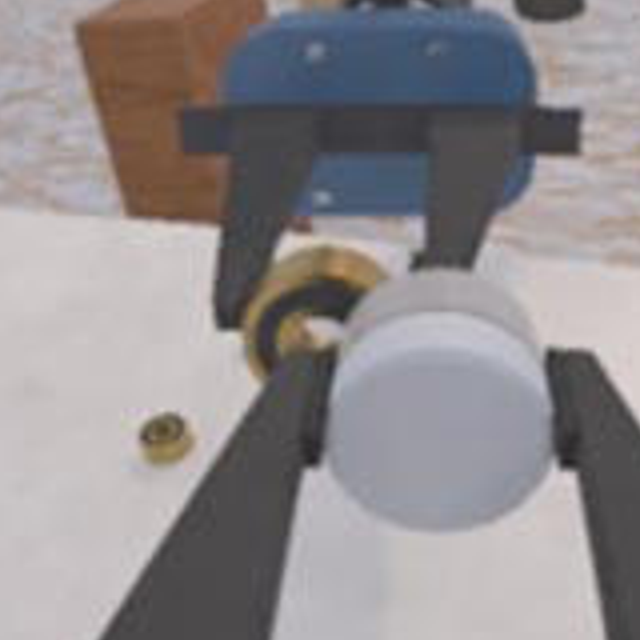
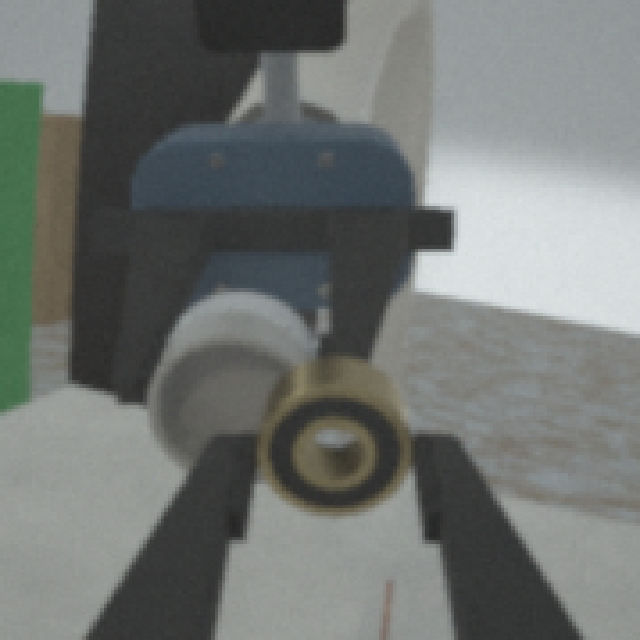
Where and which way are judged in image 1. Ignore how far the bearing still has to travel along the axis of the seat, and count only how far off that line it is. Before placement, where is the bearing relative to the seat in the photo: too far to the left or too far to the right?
It's too far to the left.

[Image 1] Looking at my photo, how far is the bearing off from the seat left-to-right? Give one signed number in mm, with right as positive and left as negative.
-19 mm

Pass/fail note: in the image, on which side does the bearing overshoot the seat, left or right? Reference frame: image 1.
Left
